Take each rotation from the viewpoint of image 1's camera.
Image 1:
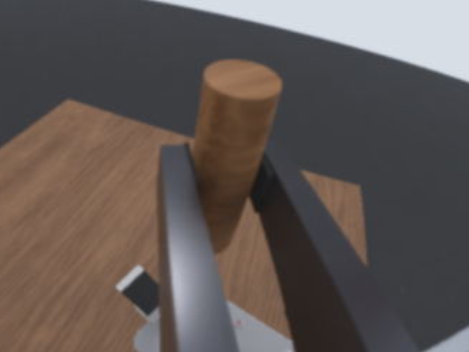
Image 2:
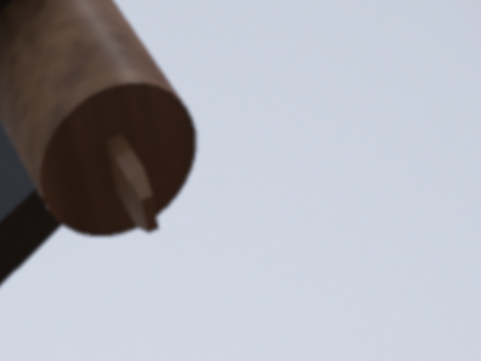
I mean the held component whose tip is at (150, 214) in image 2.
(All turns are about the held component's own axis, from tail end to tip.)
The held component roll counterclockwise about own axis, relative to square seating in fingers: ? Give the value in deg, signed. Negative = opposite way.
20
